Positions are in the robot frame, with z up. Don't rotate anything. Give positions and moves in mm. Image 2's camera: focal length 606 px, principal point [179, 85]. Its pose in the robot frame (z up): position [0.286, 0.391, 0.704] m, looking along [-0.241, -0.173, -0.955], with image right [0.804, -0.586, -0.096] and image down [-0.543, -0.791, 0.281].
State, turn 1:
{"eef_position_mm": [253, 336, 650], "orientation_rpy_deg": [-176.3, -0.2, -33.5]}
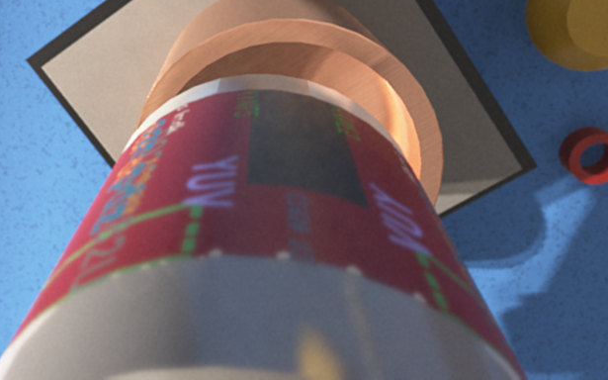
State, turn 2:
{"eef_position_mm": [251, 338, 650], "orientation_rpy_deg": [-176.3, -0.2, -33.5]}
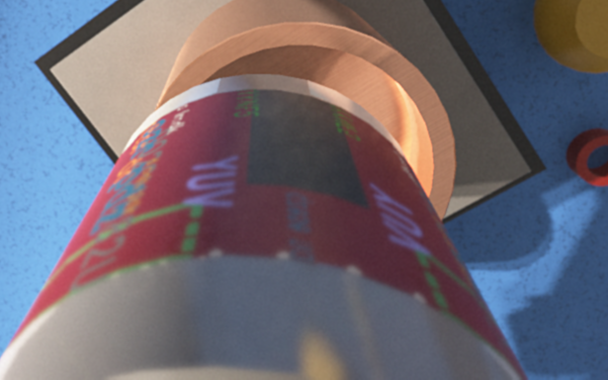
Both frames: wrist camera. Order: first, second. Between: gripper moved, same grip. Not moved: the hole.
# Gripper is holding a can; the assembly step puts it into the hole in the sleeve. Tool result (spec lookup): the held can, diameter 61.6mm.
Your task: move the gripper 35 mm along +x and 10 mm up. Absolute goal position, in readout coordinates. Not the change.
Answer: [286, 338, 660]

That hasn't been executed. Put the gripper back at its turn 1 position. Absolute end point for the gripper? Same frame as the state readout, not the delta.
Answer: [253, 336, 650]

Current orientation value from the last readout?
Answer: [-176.3, -0.2, -33.5]
